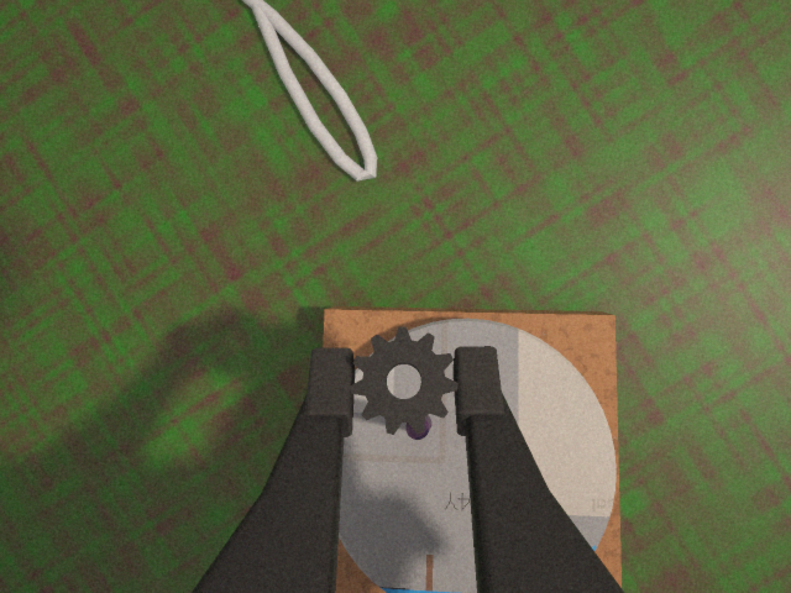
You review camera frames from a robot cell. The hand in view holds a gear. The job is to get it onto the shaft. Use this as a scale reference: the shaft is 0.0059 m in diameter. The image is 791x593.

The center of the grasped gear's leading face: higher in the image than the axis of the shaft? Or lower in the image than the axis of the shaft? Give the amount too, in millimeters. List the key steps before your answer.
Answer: Leading end at (403, 381), shaft at (417, 428)
Gap along the axis ≈ 24.0 mm
Pushed straight on, it lands at (410, 384)
Its miss has a component of 44.0 px toward the top of the picture
Scale that way ≈ 4.09 px/mm
Offset = 44.0 / 4.09 = 10.8 mm
Answer: higher, 10.8 mm
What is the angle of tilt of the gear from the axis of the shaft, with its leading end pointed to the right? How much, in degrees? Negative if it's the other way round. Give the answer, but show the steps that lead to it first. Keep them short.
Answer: Leading end at (403, 381)
10 mm back along its center line: (403, 380)
If it were straight, that would be at (400, 380)
The difference has a component of 3.3 px to the right
At about 5.04 px/mm, that's 3.3 / 5.04 = 0.7 mm
Its rear end leans asin(0.7 / 10) = 4° that way, so its leading end points to the left
Answer: -4
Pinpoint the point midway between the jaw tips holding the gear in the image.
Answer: (403, 359)
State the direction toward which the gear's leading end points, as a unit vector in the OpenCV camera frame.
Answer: [0.01, 0.17, 0.99]
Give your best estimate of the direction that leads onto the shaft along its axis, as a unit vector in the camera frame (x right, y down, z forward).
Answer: [0.07, 0.17, 0.98]
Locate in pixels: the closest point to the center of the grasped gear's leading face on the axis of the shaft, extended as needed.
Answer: (412, 433)
